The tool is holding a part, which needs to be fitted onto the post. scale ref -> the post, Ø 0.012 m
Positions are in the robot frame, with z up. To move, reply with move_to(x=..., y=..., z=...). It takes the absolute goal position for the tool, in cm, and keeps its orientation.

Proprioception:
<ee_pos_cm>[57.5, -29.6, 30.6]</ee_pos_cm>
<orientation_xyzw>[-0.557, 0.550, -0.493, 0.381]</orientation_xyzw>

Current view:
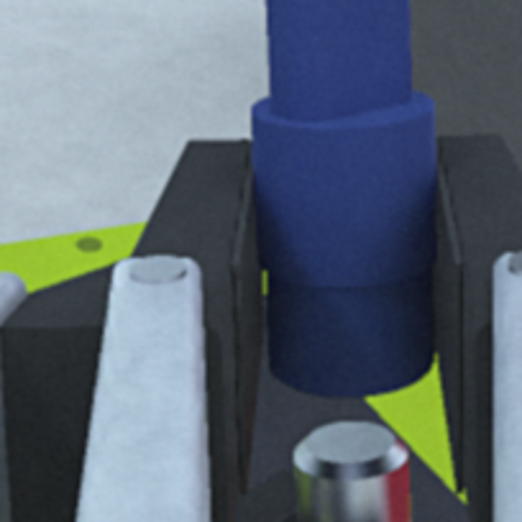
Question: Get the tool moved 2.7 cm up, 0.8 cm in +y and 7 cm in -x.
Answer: move_to(x=50.5, y=-28.8, z=33.3)
